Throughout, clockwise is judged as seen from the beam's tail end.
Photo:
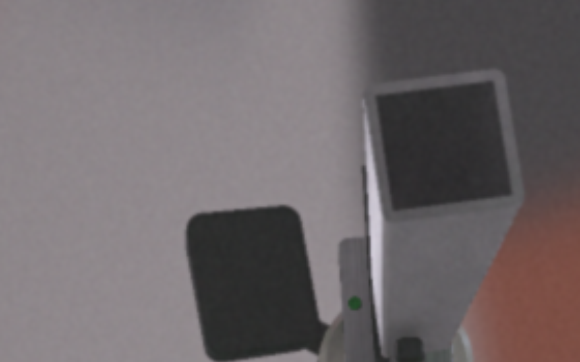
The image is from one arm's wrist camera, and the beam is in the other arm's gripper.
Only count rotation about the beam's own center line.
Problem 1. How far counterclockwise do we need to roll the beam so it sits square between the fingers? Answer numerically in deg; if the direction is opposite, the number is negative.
5
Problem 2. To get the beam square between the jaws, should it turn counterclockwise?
Yes
